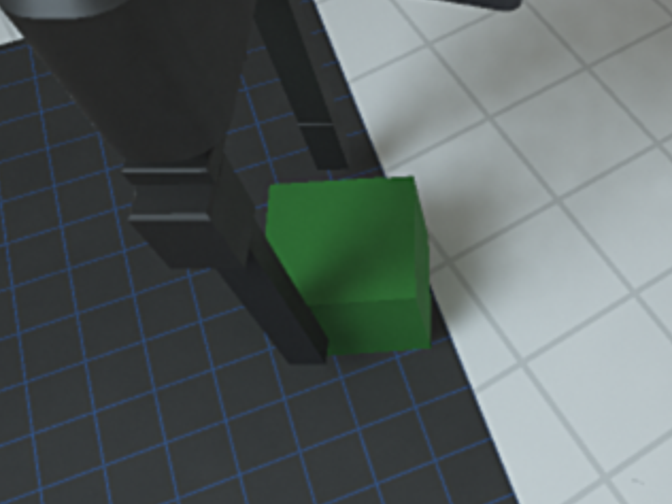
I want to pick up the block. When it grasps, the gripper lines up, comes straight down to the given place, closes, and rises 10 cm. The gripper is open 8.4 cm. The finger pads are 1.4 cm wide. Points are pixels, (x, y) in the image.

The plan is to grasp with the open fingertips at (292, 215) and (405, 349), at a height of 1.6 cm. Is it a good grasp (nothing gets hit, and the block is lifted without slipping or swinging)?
Yes.
